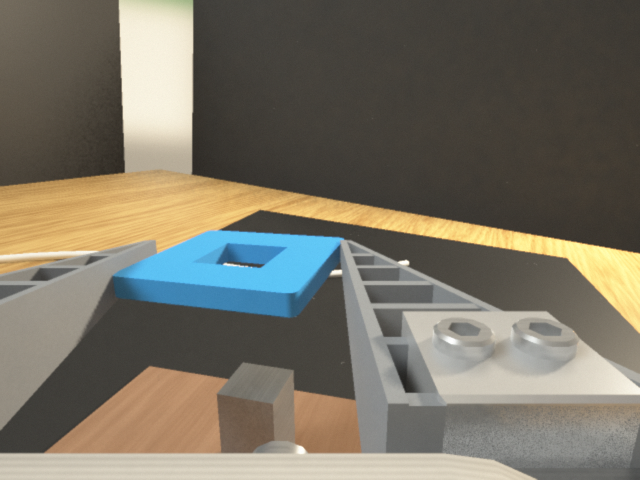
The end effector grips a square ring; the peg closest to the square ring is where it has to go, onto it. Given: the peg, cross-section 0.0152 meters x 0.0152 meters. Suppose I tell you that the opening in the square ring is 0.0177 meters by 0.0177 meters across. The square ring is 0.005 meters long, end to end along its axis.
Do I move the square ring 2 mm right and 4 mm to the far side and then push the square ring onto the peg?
No. That move goes the wrong way. Move the square ring 2 mm right and 4 mm to the near side. Then slide it straight on.

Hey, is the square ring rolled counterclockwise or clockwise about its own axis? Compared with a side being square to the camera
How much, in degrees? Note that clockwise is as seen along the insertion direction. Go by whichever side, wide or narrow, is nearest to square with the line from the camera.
Clockwise, 27 degrees

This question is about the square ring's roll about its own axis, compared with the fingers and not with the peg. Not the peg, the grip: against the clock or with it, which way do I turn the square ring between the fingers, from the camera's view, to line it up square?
against

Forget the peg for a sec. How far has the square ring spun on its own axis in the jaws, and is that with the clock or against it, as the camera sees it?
16 degrees with the clock
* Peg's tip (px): (256, 381)
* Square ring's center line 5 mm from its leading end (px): (242, 255)
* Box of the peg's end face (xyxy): [216, 362, 293, 403]
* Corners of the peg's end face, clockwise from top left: (243, 362), (293, 370), (272, 403), (216, 393)
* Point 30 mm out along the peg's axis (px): (251, 274)
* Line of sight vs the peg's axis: 57 degrees
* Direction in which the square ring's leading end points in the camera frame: [0.01, 0.97, 0.26]
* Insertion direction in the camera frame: [0.01, 0.97, 0.26]
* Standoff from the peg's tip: 29 mm
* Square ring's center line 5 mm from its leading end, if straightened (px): (242, 255)
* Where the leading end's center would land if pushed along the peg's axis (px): (249, 374)
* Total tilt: 0 degrees
